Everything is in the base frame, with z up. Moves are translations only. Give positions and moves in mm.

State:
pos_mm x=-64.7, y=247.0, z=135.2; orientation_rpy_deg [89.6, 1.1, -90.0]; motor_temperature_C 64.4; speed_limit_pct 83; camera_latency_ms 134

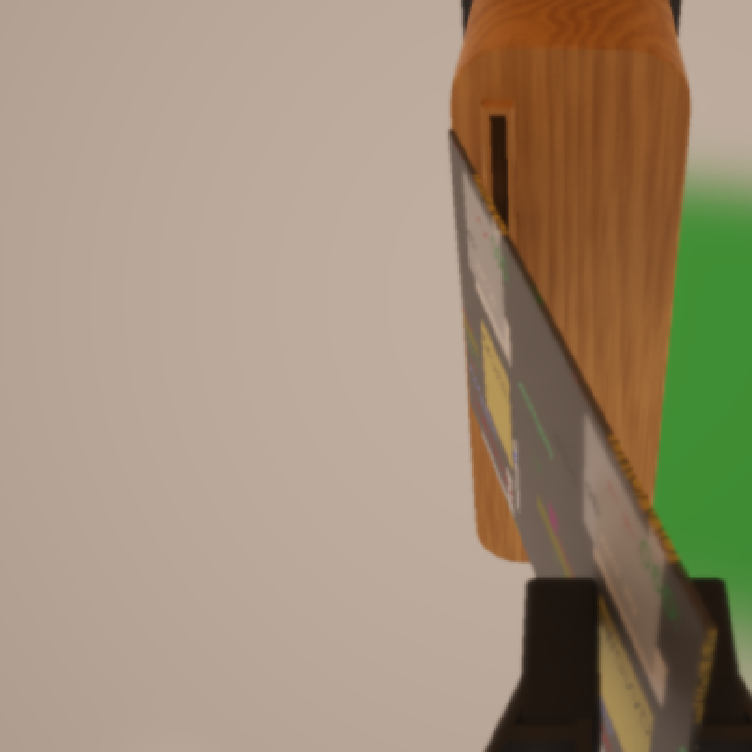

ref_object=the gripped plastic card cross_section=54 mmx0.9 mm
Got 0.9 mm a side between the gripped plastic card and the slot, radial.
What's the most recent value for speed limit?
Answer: 83%
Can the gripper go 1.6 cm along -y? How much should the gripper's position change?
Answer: x=0.0, y=-16.0, z=0.0
